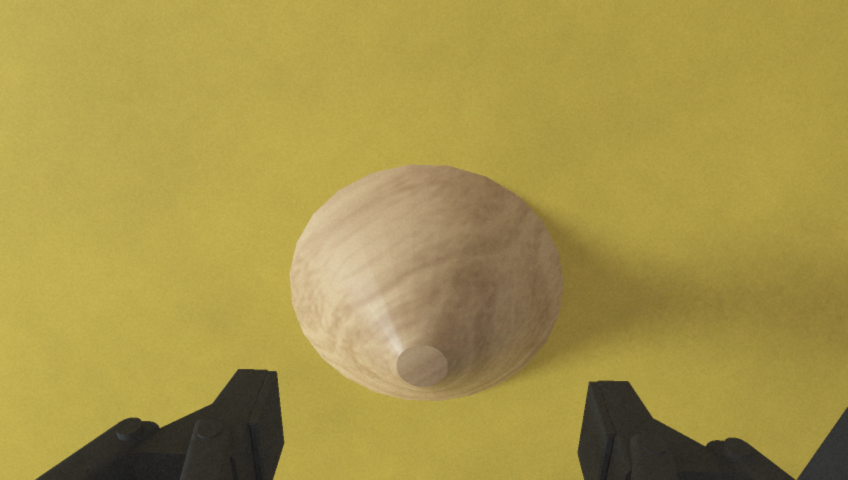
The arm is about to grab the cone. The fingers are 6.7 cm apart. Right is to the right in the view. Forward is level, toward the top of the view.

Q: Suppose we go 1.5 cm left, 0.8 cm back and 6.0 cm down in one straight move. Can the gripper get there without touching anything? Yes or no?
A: No
